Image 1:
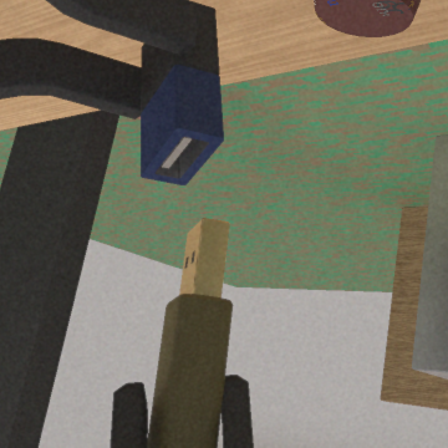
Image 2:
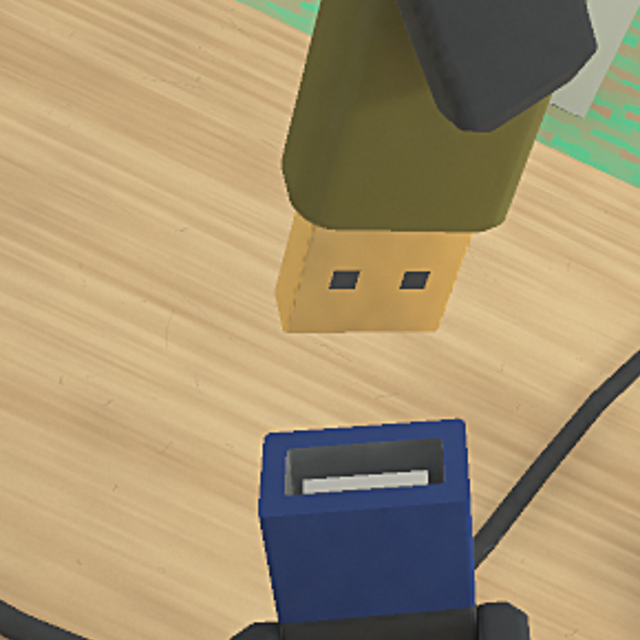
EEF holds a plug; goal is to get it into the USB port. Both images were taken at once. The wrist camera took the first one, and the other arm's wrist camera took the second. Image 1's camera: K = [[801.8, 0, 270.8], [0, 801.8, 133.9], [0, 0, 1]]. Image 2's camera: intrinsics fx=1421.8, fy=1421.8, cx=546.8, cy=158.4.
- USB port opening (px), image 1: (181, 158)
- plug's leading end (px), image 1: (208, 227)
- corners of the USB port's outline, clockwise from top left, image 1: (183, 136), (210, 142), (179, 179), (154, 173)
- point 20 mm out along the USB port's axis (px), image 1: (184, 268)
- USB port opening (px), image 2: (364, 466)
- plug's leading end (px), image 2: (356, 312)
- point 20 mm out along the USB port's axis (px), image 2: (342, 270)
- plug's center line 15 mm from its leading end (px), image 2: (403, 161)
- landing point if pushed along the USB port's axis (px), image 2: (368, 423)
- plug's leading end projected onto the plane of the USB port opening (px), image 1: (205, 164)

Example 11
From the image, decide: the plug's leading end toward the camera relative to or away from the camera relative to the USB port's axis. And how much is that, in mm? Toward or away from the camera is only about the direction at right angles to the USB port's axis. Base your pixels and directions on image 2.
4 mm away

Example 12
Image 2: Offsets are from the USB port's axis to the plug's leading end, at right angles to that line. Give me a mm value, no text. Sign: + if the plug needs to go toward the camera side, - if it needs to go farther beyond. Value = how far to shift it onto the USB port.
4

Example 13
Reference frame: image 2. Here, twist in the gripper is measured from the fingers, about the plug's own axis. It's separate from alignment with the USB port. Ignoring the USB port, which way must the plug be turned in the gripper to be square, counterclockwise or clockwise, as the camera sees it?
It must be turned counterclockwise in the gripper.

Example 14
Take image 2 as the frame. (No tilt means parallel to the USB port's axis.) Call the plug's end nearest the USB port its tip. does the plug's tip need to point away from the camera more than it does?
no

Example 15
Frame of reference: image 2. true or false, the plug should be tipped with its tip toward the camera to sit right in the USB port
true

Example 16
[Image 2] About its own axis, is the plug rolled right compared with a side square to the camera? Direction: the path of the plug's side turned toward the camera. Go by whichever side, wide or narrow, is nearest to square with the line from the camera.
yes

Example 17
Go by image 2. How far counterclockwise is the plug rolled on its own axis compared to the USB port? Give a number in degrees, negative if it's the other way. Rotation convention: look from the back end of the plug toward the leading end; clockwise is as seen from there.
12

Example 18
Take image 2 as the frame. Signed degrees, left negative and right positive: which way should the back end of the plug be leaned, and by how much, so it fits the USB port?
-17°

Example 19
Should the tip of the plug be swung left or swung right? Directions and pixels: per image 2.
It should be swung right.
